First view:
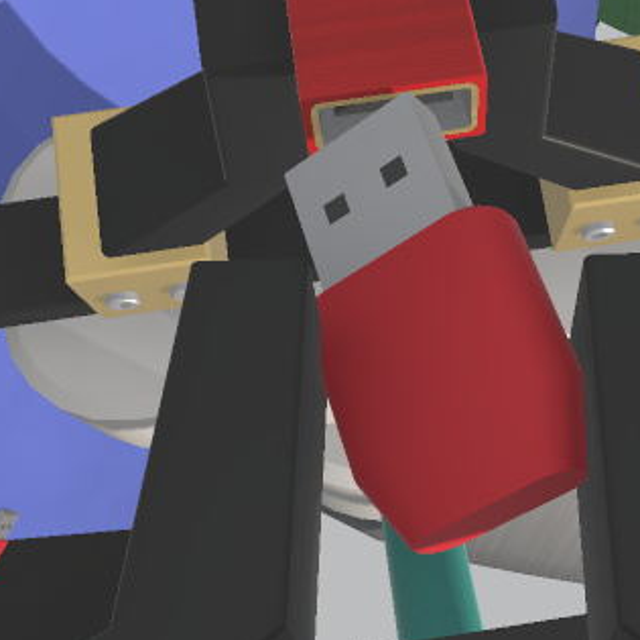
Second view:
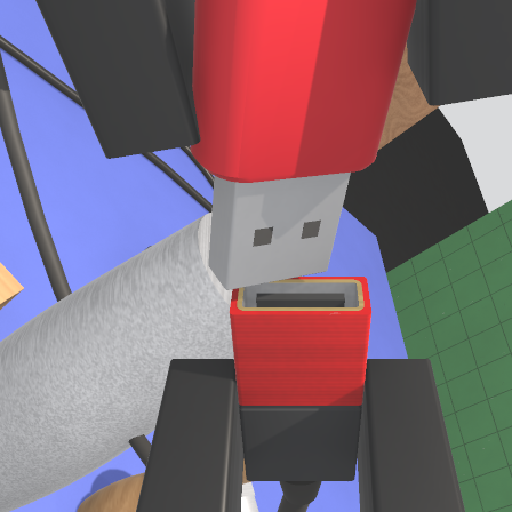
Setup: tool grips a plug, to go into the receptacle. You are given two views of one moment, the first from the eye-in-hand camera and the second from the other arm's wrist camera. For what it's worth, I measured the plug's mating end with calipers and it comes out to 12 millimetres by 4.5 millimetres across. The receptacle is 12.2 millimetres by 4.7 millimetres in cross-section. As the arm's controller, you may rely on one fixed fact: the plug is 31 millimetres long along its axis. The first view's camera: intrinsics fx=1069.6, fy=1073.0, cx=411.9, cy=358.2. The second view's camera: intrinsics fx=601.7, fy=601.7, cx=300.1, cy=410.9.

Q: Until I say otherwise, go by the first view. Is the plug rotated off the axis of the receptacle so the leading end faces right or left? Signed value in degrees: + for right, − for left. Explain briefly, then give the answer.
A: Leading end at x=358, y=142
30 mm back along its center line: x=491, y=492
If it were straight, that would be at x=416, y=504
The difference has a component of 75.5 px right
At about 15.22 px/mm, that's 75.5 / 15.22 = 5.0 mm
Its back end leans asin(5.0 / 30) = 10° that way, so its leading end points left
Answer: -10
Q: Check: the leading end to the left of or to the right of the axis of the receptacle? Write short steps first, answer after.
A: Leading end at x=358, y=142, receptacle at x=395, y=117
Gap along the axis ≈ 2.6 mm
Pushed straight in, it lands at x=354, y=117
Its miss has a component of 40.9 px left
Scale that way ≈ 12.58 px/mm
Offset = 40.9 / 12.58 = 3.3 mm
Answer: Left
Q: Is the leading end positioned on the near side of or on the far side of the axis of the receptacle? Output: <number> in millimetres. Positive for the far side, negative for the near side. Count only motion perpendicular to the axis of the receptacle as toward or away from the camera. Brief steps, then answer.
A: The first view: leading end at x=358, y=142, receptacle at x=395, y=117
The second view: leading end at x=269, y=269, receptacle at x=300, y=294
Let g be the gap along the axis, d the offset away from the first view's camera, and s the offset to the right in the first view
s ≈ -3.3 mm
In the first view it looks 1.3 mm out along the axis: 0.76 g + 0.64 d + 0.02 s = 1.3
In the second view it looks 2.6 mm out along the axis: 0.83 g - 0.56 d + 0.03 s = 2.6
Solving: g = 2.6 mm, d = -1.0 mm
Answer: -1.0
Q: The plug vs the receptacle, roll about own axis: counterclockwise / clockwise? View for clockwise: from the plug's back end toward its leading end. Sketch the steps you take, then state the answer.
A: Across its leading end, its midline runs from x=298, y=183 to x=421, y=100
Matched to the receptacle, that would run from x=284, y=164 to x=431, y=122
So it's rolled about 30° counterclockwise
Answer: Counterclockwise
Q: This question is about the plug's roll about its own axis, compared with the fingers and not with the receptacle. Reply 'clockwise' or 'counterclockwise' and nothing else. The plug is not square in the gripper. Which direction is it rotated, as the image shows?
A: counterclockwise
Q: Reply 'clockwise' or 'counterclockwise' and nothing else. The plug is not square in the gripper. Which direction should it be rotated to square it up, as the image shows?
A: clockwise
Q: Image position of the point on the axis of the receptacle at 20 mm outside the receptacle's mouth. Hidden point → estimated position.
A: x=436, y=334
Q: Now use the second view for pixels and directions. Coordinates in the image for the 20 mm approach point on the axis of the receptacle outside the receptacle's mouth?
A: x=300, y=91
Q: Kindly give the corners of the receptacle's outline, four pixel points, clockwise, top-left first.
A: x=244, y=282, x=356, y=282, x=359, y=307, x=241, y=307
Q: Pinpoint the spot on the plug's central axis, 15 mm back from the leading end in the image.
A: x=291, y=124
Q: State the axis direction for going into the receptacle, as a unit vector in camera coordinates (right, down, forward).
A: [0.00, 0.71, 0.71]
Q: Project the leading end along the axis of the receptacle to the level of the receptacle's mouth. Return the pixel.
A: x=269, y=290
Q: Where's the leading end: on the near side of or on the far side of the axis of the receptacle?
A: Far side
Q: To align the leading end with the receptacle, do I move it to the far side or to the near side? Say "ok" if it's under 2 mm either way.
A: ok
